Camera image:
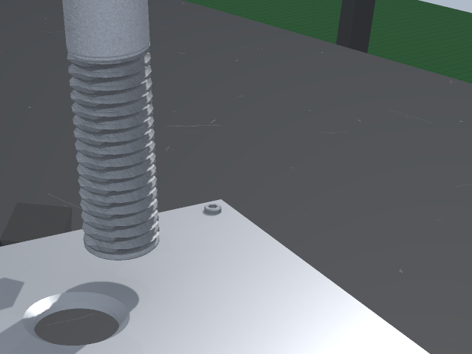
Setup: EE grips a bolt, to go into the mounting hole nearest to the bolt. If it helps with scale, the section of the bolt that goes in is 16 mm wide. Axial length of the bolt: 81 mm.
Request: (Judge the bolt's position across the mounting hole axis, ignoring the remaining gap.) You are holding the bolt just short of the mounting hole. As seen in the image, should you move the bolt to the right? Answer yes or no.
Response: No

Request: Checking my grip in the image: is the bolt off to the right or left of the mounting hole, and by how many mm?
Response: Right, 9.6 mm

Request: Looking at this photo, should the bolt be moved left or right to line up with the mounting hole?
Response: It should be moved left.

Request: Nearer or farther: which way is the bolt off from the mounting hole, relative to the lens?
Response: Farther

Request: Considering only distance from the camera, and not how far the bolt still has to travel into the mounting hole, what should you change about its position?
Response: Move it closer to the camera

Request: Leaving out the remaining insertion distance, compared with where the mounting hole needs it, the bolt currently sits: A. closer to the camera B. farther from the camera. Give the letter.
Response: B

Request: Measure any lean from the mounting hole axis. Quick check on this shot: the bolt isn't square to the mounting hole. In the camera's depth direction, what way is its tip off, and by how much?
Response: Away from the camera, 2°

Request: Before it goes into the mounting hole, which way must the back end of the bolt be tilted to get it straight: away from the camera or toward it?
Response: The back end must be tilted 2° away from the camera.

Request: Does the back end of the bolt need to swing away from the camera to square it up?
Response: Yes

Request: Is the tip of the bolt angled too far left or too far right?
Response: Too far right

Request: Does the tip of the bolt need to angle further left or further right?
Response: Further left

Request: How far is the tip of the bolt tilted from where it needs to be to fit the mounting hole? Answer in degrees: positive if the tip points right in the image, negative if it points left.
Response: +2°
